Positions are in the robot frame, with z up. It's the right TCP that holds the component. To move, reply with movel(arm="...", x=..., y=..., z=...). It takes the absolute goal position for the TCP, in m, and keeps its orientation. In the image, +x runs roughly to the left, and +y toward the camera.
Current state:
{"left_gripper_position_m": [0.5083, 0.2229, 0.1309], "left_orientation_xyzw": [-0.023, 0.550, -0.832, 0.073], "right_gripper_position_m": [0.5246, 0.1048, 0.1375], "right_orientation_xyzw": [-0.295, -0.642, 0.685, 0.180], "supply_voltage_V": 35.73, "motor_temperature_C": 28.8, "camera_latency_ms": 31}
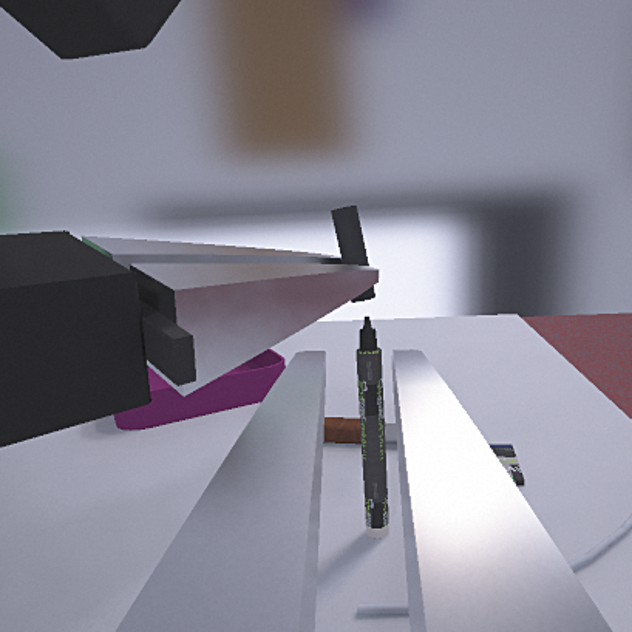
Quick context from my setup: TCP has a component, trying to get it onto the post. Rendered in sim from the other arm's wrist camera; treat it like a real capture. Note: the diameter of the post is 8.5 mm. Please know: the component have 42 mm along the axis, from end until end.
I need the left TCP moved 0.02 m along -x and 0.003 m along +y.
movel(arm="left", x=0.4883, y=0.2259, z=0.1309)
